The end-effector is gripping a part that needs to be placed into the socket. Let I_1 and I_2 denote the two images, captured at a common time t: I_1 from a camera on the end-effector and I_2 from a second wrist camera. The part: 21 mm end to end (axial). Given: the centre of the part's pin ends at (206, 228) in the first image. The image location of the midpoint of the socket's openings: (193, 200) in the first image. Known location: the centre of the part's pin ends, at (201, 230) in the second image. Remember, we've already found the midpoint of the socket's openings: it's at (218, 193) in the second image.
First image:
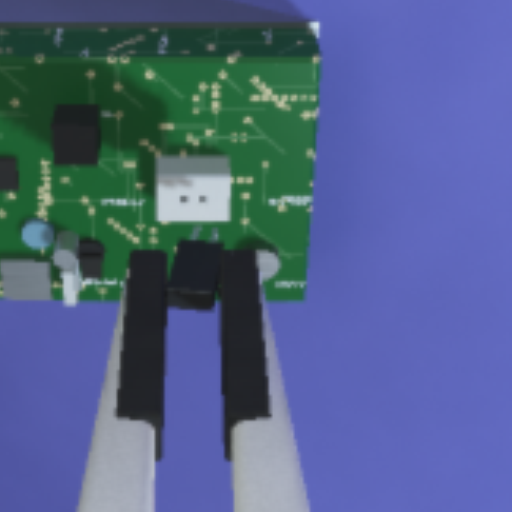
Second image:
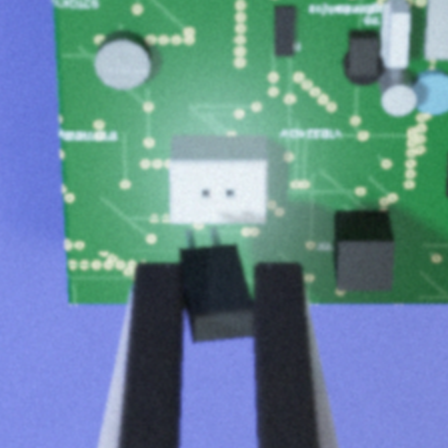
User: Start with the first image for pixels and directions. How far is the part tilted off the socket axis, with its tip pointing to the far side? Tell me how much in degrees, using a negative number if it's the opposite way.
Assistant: -1
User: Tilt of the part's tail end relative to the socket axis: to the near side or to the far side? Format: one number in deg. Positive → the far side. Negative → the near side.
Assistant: 1
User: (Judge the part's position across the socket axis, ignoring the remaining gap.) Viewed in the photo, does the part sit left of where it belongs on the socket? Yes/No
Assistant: No
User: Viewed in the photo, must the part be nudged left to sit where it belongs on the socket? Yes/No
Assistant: Yes
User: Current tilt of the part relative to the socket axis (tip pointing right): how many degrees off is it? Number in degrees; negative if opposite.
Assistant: 9
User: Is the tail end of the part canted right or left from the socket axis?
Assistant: Left
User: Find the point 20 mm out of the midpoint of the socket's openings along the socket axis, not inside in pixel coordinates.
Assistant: (193, 263)
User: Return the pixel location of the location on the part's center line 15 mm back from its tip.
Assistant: (194, 278)
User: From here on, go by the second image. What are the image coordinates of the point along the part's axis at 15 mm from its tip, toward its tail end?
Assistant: (216, 297)
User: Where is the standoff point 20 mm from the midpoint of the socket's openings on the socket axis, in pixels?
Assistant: (218, 279)
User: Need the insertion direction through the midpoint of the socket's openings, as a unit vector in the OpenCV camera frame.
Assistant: [0.00, -0.37, 0.93]
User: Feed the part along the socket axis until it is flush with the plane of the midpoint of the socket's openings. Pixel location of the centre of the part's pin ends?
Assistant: (201, 193)
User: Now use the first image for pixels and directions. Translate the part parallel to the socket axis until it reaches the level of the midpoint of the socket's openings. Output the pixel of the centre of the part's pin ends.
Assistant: (206, 200)
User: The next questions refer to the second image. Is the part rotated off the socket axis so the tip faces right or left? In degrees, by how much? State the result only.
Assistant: 9 degrees left
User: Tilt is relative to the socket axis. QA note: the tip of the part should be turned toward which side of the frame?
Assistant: Right
